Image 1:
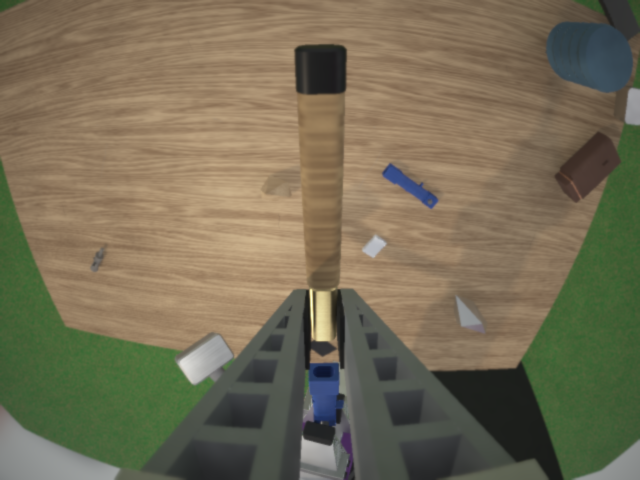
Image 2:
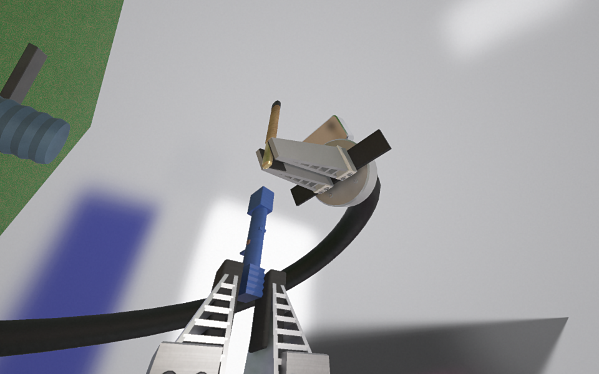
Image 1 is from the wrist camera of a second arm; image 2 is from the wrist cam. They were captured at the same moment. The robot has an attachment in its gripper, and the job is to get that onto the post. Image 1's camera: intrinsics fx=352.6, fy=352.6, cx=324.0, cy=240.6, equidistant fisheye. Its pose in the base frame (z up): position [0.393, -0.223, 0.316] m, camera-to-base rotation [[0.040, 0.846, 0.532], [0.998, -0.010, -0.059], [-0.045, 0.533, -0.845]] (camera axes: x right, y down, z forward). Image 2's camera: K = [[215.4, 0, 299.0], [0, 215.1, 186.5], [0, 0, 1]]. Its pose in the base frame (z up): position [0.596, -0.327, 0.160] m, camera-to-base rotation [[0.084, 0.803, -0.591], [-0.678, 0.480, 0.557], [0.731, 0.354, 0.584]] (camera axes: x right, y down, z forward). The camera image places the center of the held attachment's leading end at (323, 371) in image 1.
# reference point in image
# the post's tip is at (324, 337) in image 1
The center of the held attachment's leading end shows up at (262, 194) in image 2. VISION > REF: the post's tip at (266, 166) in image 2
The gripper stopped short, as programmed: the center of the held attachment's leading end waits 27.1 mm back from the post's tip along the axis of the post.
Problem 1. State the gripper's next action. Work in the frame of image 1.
It's lined up and straight, so push it straight on.
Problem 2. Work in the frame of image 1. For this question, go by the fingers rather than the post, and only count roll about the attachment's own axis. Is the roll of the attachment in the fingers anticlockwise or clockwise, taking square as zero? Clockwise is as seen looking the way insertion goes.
Clockwise
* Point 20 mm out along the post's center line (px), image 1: (324, 363)
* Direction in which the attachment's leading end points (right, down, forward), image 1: [-0.01, -0.76, -0.65]
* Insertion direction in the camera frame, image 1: [-0.01, -0.76, -0.65]
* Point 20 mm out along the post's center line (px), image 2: (263, 186)
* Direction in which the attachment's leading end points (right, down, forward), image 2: [0.00, -0.72, 0.69]
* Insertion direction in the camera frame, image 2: [0.00, -0.72, 0.69]
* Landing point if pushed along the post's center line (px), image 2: (266, 166)
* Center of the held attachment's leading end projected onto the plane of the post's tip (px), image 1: (323, 337)
